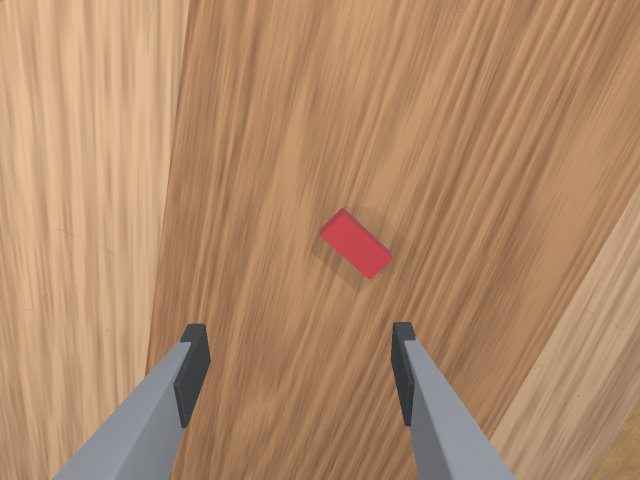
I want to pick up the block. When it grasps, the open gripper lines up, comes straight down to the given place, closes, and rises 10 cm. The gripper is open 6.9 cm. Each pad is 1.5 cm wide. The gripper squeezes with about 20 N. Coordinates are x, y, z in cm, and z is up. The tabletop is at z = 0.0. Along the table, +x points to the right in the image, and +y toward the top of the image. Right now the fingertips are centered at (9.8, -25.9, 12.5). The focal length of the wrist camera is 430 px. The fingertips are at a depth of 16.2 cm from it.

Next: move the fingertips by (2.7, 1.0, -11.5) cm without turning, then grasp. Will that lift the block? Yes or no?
No

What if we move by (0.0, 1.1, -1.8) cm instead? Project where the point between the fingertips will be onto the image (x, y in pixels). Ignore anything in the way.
(301, 291)

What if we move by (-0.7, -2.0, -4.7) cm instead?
(290, 315)
